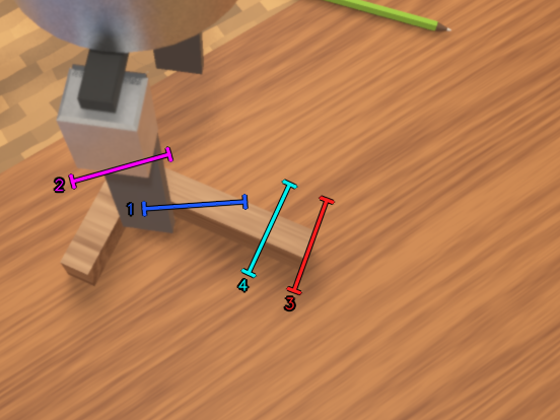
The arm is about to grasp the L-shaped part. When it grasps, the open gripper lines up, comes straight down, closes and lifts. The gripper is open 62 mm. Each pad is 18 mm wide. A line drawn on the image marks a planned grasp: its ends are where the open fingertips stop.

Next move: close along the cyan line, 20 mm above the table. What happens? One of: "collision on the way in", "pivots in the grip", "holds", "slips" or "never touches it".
holds
